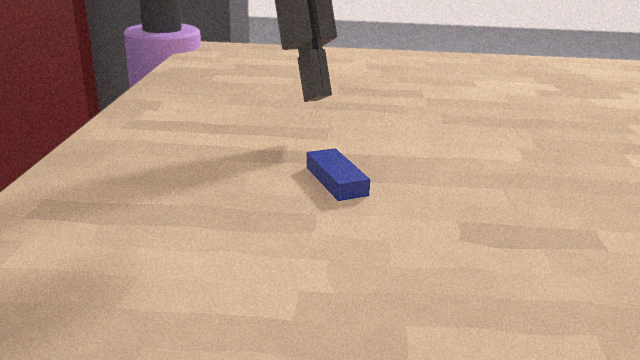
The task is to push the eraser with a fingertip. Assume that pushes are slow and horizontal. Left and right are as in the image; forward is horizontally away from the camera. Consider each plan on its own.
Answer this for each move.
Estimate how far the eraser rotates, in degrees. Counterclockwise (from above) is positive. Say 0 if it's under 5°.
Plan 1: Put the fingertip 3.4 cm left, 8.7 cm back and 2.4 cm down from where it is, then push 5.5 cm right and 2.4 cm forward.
-48
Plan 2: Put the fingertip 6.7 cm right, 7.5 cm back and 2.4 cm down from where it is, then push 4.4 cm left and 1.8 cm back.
-13
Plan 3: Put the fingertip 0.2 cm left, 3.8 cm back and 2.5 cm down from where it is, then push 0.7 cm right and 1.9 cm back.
0
